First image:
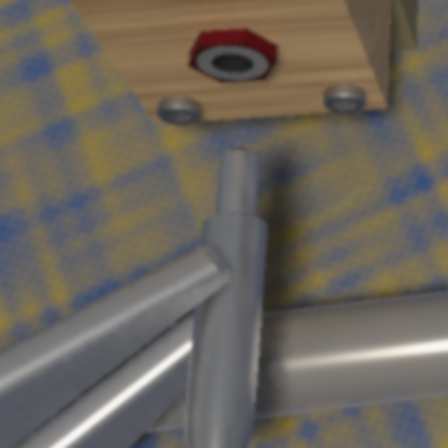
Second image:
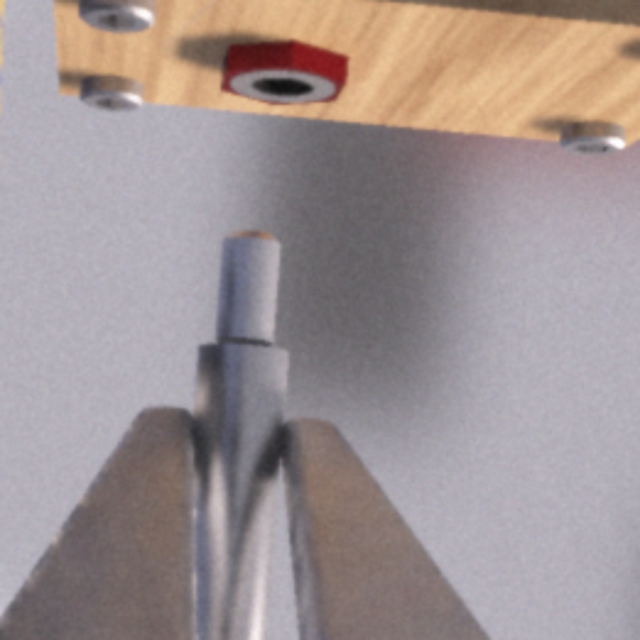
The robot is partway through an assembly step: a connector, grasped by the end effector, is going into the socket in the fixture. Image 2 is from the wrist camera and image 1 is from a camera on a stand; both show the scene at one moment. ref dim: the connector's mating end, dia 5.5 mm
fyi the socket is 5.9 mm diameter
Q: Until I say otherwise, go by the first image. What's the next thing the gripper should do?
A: Shift the connector 2 mm left and 1 mm toward the camera. Then slide it straight in.
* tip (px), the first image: (241,153)
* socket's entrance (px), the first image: (232,63)
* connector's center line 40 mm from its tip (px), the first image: (217,436)
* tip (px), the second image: (252,234)
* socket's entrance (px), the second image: (282,86)
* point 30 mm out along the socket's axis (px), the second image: (258,404)
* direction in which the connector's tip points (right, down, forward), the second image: [0.08, -1.00, 0.01]
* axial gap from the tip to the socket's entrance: 14 mm
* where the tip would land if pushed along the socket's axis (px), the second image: (263,90)
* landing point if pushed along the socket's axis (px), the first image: (248,67)
